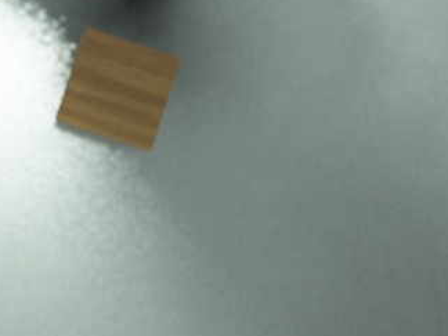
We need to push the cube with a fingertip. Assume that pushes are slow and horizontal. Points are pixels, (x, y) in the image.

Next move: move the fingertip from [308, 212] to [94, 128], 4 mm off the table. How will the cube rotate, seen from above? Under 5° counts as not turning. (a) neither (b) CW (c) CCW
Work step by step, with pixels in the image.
In the image, it goes mostly left.
The center of mass is at [114, 90].
The push's line passes below the center of mass.
Pushing left, below the center of mass, turns it clockwise.
Answer: b
